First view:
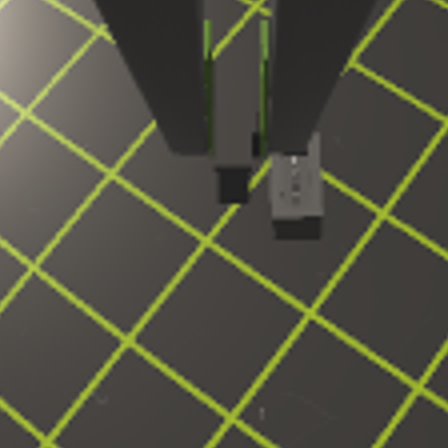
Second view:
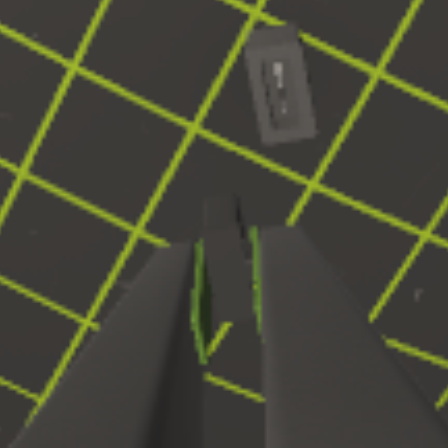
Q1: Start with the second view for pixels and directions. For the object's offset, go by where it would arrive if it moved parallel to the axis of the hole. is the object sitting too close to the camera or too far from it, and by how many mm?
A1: too far from the camera, 12.9 mm
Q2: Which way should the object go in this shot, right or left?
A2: It should go right.
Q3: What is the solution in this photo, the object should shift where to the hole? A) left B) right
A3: B
